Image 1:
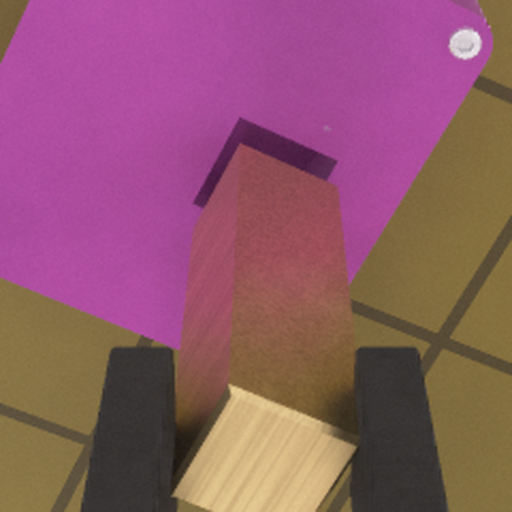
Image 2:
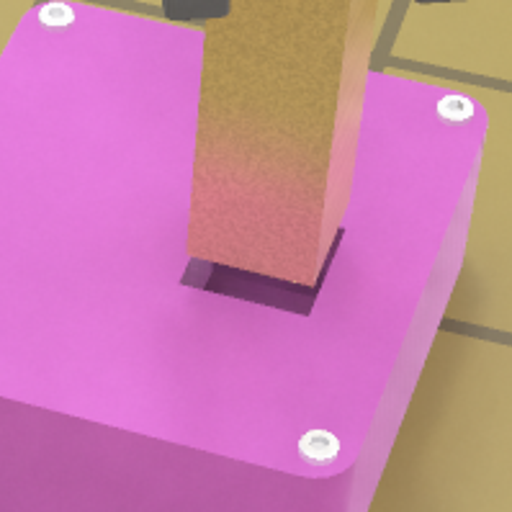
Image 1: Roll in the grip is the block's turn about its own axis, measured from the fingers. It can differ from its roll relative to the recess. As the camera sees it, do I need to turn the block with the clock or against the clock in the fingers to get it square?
against
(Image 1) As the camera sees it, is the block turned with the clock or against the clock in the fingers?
with
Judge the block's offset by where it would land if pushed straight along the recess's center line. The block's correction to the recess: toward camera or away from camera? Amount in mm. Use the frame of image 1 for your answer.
Toward camera, 1.2 mm.
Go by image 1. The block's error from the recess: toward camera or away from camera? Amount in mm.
Away from camera, 1.2 mm.
